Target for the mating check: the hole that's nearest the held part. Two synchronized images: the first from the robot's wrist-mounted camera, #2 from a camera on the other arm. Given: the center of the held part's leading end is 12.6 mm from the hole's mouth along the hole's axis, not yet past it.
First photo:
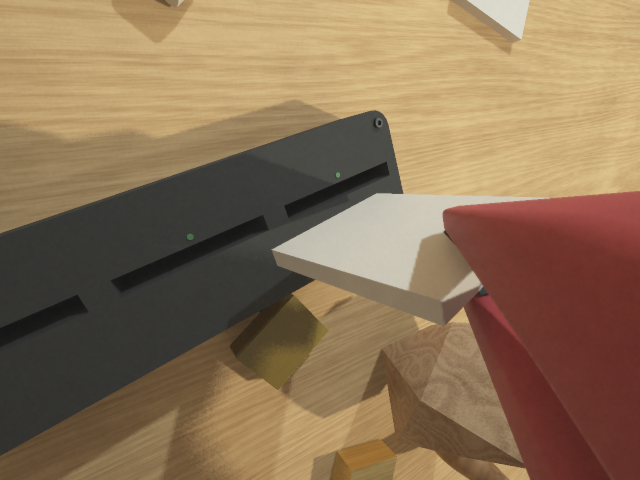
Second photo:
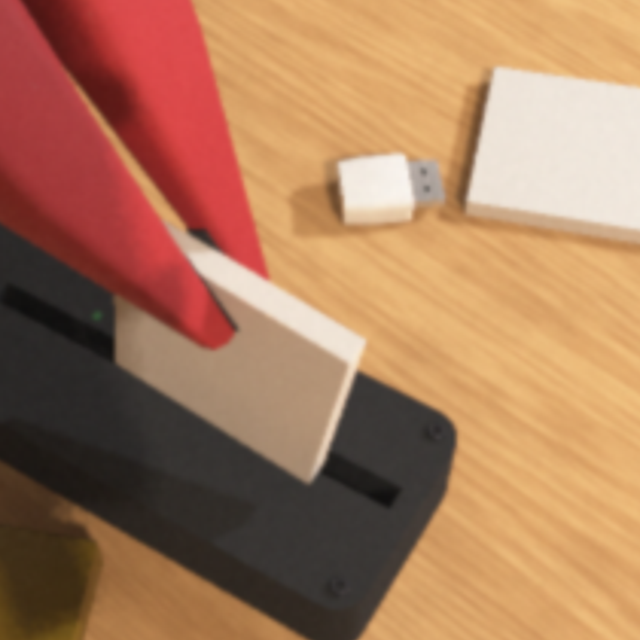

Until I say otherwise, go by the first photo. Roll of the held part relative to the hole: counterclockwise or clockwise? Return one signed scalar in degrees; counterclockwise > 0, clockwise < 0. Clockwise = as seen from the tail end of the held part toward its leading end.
-1

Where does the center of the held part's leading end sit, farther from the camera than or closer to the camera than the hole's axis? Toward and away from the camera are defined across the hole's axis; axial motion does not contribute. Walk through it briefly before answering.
The first photo: leading end at [331, 225], hole at [341, 189]
The second photo: leading end at [217, 412], hole at [296, 446]
Let g be the gap along the axis, d the offset away from the first photo's camera, and s the offset downward in the first photo
s ≈ 14.1 mm
In the first photo it looks -2.6 mm out along the axis: 0.54 g + 0.84 d - 0.08 s = -2.6
In the second photo it looks 7.2 mm out along the axis: 0.47 g - 0.76 d - 0.45 s = 7.2
Solving: g = 12.7 mm, d = -9.9 mm
Final answer: closer

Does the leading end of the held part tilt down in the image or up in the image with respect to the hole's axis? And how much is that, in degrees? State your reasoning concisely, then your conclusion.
Leading end at [331, 225]
30 mm back along its center line: [399, 235]
If it were straight, that would be at [387, 239]
The difference has a component of 4.7 px up in the image
At about 3.54 px/mm, that's 4.7 / 3.54 = 1.3 mm
Its tail end leans asin(1.3 / 30) = 2° that way, so its leading end points down in the image
Final answer: down, 2°

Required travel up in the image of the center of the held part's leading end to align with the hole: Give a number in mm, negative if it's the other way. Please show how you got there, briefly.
Leading end at [331, 225], hole at [341, 189]
Gap along the axis ≈ 12.6 mm
Pushed straight in, it lands at [314, 221]
Its miss has a component of 35.9 px down in the image
Scale that way ≈ 2.56 px/mm
Offset = 35.9 / 2.56 = 14.0 mm
Final answer: 14.0

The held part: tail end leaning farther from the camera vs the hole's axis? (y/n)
yes
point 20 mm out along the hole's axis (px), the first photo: [372, 190]
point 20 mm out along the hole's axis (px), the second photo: [296, 401]
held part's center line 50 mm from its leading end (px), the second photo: [234, 304]
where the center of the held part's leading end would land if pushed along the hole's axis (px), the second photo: [220, 440]
